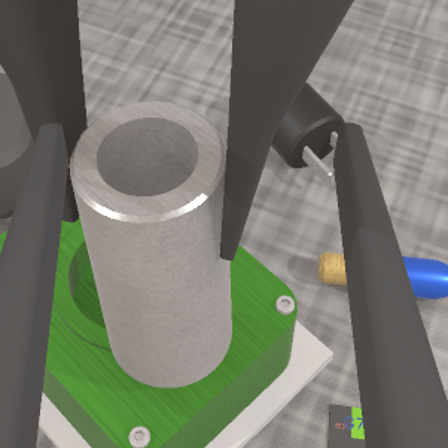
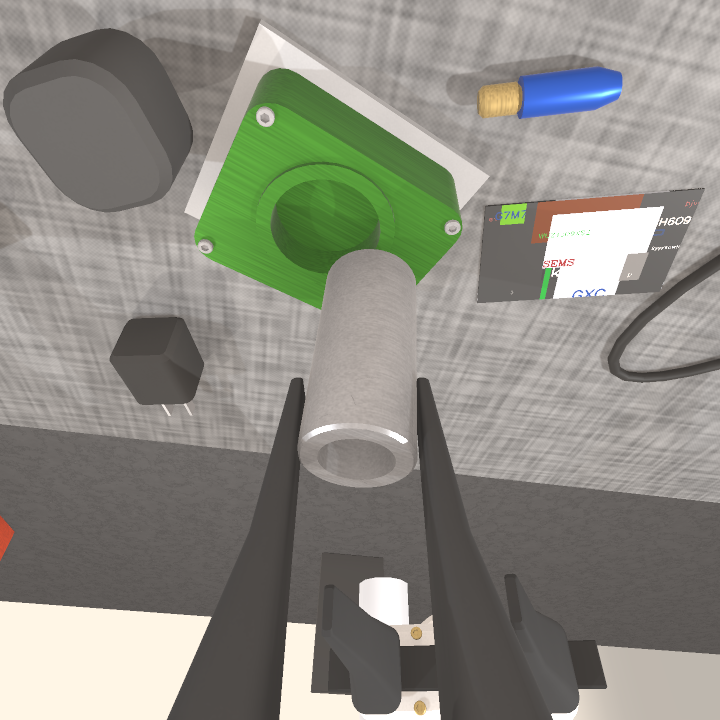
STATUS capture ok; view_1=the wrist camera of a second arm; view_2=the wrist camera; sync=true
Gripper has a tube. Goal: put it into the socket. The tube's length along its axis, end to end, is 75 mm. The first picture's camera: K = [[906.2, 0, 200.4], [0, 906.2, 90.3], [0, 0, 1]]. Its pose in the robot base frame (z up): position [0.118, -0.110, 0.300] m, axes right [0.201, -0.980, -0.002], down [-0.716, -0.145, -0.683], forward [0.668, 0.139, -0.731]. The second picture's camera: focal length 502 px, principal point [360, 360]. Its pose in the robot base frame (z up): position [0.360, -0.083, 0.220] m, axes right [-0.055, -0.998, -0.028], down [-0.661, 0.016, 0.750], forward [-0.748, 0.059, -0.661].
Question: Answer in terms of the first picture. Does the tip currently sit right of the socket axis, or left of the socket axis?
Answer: right
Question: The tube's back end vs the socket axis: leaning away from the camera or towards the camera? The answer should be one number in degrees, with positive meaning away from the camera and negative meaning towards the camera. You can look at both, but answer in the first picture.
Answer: 1
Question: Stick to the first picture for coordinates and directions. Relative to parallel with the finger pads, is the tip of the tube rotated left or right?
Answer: right
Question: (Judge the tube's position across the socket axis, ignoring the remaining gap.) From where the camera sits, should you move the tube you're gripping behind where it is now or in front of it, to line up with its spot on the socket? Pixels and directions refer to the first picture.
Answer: Behind
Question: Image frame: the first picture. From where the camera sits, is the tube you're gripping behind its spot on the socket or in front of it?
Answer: In front
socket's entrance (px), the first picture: [134, 272]
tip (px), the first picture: [170, 329]
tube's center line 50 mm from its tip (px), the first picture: [156, 222]
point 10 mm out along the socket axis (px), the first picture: [132, 254]
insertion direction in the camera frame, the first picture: [0.00, 0.68, 0.73]
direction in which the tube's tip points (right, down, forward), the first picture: [0.04, 0.69, 0.72]
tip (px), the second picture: [371, 286]
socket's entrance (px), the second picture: [325, 230]
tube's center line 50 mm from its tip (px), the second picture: [362, 390]
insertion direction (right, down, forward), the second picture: [0.03, -0.75, 0.66]
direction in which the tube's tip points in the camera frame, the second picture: [0.07, -0.75, 0.66]
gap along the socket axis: 7.7 mm
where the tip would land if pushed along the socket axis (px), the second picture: [371, 273]
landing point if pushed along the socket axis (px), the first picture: [171, 343]
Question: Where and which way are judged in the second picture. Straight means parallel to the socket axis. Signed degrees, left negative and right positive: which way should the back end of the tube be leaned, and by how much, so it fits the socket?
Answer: +2°
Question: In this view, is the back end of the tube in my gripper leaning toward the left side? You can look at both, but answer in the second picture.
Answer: Yes
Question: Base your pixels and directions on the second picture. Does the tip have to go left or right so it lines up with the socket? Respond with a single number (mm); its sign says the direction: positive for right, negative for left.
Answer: -18.2
